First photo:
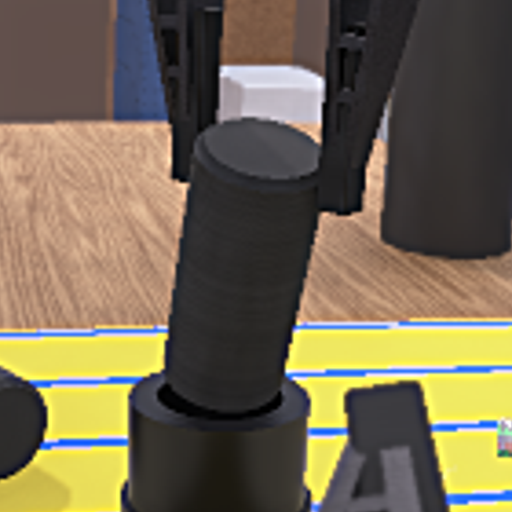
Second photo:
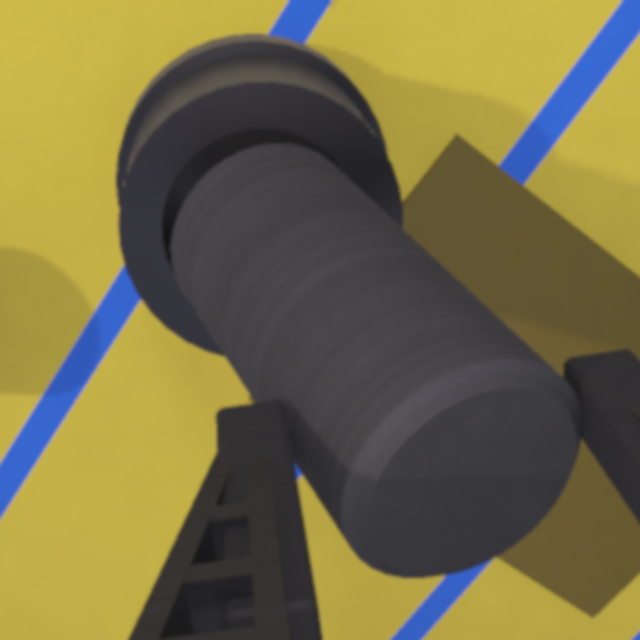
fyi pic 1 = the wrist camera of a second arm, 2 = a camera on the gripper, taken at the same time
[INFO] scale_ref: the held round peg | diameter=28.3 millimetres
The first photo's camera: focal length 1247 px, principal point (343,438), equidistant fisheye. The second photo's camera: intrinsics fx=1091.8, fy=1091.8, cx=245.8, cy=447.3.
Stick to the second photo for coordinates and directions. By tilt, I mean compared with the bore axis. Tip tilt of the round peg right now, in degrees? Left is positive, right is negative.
+16°
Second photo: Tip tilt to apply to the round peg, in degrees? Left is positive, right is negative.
-16°
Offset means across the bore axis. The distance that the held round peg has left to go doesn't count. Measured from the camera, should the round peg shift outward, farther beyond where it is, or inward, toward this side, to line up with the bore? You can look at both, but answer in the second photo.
Outward
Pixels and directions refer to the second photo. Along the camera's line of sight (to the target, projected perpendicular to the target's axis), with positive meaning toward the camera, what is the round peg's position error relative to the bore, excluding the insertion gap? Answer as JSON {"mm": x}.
{"mm": 0.9}
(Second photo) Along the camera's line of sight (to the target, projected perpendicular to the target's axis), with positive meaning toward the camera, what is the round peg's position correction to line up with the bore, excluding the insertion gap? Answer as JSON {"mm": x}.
{"mm": -0.9}
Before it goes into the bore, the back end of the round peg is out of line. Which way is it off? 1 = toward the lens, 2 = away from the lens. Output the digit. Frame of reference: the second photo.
2
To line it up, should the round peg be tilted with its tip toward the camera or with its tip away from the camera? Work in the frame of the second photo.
Tilt it 13° with its tip away from the camera.
